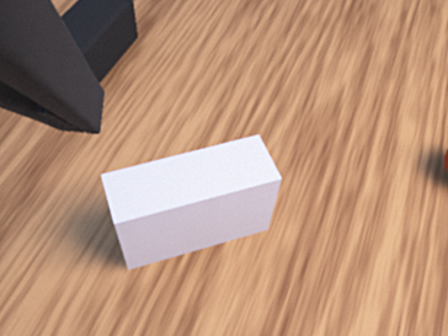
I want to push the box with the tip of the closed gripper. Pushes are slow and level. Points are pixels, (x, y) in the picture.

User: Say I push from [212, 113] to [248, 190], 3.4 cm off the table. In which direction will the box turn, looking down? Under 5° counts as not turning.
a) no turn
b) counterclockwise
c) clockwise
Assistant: c
